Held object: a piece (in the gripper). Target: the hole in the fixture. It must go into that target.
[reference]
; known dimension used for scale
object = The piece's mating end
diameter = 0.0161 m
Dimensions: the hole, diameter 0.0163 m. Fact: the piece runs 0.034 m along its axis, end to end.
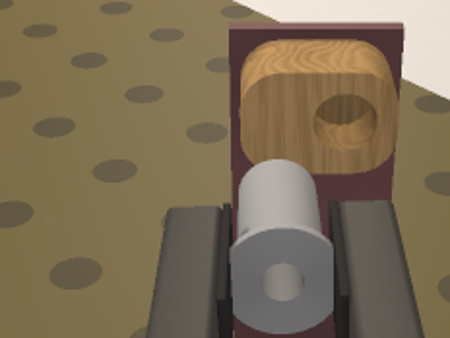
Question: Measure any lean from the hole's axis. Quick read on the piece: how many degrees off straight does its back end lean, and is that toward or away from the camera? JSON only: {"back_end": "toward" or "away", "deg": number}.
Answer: {"back_end": "toward", "deg": 6}
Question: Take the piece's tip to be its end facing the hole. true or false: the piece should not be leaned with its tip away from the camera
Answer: true
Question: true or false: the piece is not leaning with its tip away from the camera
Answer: false
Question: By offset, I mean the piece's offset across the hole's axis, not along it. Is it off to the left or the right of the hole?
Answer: left
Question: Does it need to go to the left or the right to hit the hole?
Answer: right
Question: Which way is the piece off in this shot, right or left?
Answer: It's off to the left.
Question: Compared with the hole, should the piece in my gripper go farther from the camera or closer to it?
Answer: It should go farther from the camera.
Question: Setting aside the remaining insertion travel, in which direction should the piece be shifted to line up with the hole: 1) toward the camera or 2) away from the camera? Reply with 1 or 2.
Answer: 2
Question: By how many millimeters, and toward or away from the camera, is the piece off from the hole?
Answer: 10.4 mm toward the camera.
